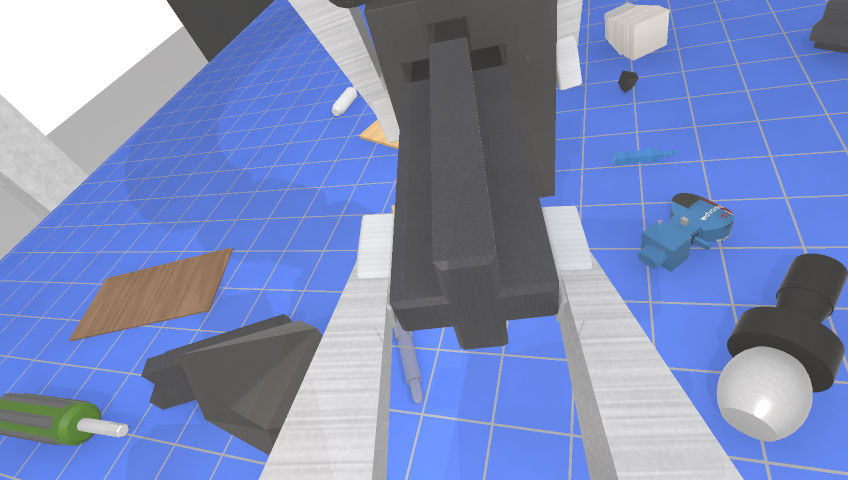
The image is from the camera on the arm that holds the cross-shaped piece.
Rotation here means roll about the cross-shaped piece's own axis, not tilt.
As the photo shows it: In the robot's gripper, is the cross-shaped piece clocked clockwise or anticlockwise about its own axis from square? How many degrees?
8 degrees anticlockwise
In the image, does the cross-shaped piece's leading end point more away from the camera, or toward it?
away
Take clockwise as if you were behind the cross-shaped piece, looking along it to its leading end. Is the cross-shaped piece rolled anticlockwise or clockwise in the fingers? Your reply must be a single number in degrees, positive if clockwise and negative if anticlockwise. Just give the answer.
-8
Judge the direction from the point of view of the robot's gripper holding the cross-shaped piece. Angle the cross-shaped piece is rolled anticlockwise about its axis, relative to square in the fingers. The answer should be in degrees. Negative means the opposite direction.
+8
